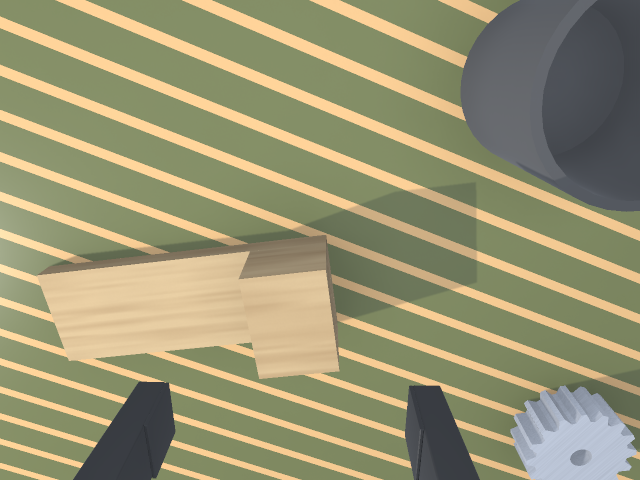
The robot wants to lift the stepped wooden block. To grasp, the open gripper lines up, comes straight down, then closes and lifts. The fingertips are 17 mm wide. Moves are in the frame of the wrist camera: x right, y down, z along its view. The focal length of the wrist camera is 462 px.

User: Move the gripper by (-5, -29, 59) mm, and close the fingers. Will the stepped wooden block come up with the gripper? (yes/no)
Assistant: no
